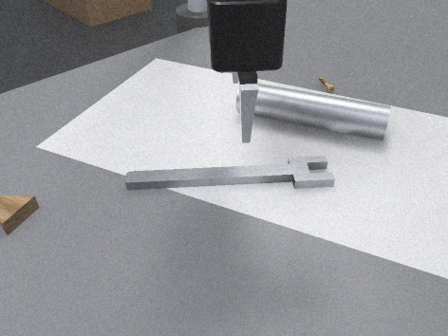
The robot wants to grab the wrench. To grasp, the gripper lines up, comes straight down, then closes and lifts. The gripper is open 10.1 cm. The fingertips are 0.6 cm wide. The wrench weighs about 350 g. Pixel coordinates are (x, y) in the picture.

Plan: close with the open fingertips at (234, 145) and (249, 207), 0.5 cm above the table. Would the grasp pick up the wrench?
Yes
